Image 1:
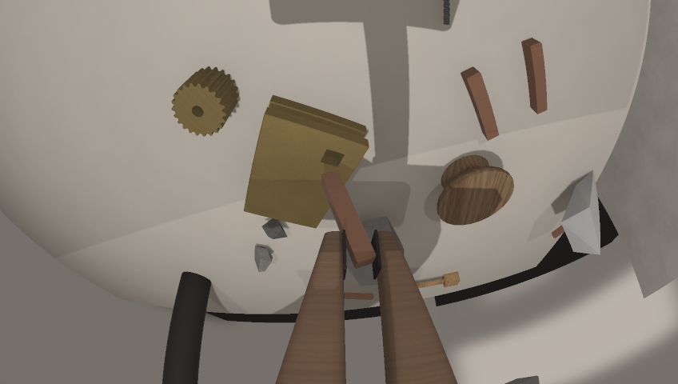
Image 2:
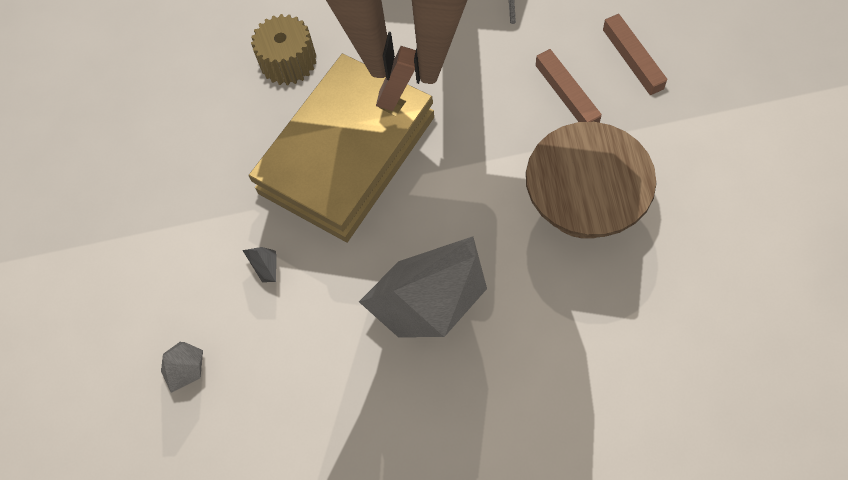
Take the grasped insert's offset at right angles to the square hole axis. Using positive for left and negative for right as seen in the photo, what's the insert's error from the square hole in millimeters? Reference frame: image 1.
+1 mm
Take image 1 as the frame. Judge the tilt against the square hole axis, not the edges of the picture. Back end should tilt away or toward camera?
toward
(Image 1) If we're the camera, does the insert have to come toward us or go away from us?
toward us
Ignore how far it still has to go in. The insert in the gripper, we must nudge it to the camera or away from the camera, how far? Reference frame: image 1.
To the camera, 4 mm.
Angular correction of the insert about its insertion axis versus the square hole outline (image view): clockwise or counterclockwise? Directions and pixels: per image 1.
clockwise
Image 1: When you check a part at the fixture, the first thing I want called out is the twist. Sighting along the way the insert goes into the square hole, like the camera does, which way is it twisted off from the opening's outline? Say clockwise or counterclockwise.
counterclockwise
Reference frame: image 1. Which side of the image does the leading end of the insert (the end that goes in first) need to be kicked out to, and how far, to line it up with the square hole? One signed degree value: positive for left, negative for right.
-19°
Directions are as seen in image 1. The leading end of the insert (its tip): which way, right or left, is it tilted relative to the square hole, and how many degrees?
Left, 19°
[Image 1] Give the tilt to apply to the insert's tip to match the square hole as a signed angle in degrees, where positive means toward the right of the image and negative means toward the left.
+19°
